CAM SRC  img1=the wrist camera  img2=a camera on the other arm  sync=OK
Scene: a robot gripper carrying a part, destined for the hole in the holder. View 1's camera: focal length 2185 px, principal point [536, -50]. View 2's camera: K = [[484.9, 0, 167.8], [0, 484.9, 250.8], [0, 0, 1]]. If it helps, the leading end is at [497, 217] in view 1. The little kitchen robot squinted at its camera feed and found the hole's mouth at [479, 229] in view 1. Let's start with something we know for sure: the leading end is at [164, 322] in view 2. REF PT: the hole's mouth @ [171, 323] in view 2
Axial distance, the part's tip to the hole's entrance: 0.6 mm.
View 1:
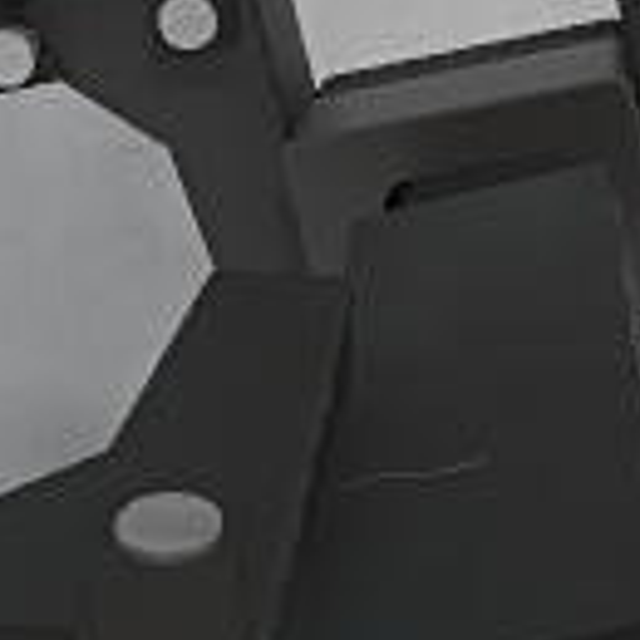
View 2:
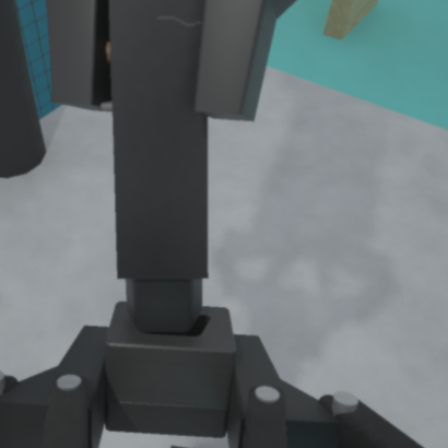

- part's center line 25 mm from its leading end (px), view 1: [500, 320]
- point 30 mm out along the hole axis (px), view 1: [453, 361]
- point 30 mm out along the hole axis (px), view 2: [178, 198]
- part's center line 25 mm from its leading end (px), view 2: [162, 218]
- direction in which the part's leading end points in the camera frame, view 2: [0.01, 0.93, 0.37]
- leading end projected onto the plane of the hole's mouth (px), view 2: [164, 325]
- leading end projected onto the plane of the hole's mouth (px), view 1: [497, 215]
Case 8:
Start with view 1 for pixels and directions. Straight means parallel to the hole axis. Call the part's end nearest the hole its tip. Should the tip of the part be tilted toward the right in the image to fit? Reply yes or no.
yes
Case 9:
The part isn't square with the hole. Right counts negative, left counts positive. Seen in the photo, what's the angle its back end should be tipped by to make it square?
3°
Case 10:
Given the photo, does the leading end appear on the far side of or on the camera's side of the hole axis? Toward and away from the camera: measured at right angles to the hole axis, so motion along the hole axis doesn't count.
camera's side
